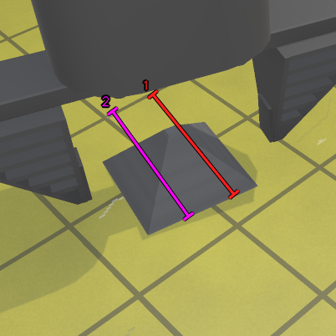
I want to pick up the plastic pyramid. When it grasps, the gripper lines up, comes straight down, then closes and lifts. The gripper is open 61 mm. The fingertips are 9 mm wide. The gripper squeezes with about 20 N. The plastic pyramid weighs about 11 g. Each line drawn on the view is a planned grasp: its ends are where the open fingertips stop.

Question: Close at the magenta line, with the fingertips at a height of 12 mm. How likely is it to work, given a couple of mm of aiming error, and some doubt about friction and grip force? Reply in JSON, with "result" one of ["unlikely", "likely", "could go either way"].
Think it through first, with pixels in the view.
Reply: Open fingertips: (112, 111) and (188, 216)
Way in: clear.
The fingers overlap it by 5 mm from their tips.
They meet a corner or a slope.
That's too steep for friction to hold.
Answer: {"result": "unlikely"}
